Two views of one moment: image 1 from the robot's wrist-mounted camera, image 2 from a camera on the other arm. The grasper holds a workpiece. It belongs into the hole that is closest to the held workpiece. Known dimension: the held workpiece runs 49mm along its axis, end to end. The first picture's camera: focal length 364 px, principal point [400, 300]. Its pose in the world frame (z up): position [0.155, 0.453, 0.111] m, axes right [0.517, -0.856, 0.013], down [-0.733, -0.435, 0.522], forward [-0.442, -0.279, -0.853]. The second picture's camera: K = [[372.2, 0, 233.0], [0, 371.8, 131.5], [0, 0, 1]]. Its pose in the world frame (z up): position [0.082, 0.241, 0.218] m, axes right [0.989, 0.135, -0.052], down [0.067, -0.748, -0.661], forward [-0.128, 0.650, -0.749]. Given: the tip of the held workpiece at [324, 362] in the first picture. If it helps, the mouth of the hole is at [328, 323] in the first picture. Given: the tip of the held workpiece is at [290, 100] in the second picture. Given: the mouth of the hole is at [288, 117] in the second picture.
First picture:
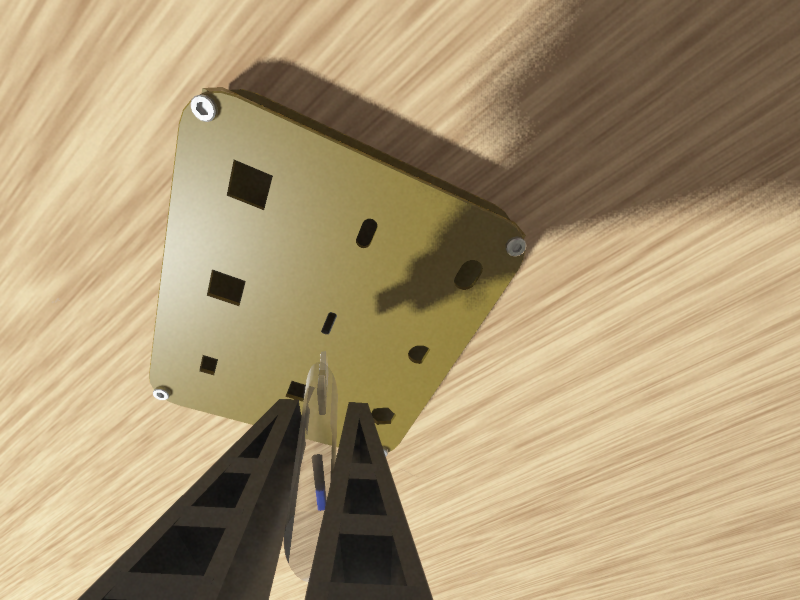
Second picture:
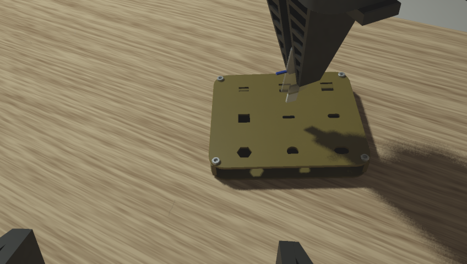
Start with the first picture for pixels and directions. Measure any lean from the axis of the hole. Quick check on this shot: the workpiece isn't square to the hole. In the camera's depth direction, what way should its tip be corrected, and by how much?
Toward the camera, 6°

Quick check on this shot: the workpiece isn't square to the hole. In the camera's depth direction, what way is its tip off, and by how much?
Away from the camera, 6°

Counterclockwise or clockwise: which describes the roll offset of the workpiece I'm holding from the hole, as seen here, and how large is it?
Counterclockwise, 22°.

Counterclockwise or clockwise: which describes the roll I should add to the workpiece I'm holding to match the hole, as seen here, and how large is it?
Clockwise, 22°.

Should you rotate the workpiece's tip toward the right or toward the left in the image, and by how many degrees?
Toward the right, 5°

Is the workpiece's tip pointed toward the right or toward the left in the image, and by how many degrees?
Toward the left, 5°

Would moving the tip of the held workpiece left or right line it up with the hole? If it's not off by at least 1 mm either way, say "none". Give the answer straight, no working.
Left

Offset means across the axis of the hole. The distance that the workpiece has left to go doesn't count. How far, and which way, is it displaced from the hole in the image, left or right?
1.6 mm right

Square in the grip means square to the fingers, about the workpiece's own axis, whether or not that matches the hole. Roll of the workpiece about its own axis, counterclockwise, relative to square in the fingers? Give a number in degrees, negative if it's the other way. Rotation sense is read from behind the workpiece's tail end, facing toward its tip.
0
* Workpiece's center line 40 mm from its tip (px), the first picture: [313, 494]
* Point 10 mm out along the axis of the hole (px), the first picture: [323, 342]
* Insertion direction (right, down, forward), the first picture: [-0.01, -0.52, 0.85]
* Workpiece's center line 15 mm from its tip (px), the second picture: [294, 86]
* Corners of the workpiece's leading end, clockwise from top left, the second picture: [285, 101], [295, 98], [296, 100], [286, 103]
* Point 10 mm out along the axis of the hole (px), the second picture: [289, 107]
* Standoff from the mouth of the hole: 18.2 mm
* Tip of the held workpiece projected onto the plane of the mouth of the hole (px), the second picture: [289, 118]
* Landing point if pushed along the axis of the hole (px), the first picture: [334, 324]
